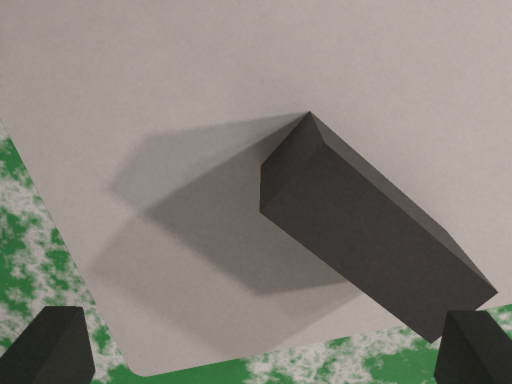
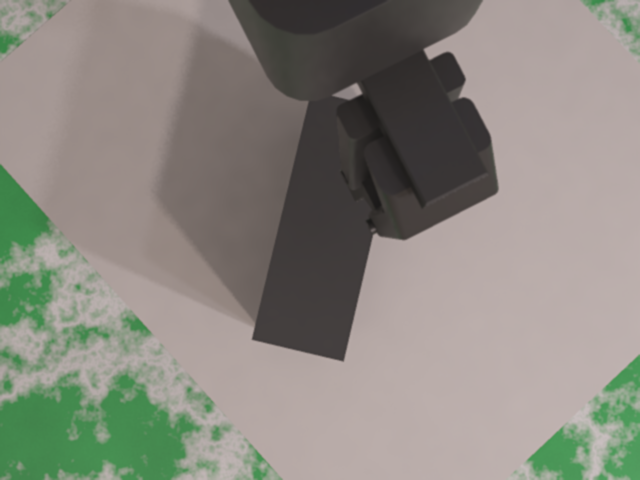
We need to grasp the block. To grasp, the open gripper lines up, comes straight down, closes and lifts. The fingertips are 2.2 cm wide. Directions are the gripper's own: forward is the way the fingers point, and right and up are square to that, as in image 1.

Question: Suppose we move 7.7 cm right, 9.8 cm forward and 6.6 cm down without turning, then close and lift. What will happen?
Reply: It slips out as the fingers close.

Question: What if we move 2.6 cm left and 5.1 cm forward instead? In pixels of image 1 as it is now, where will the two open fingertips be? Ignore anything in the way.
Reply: [72, 240] and [313, 242]
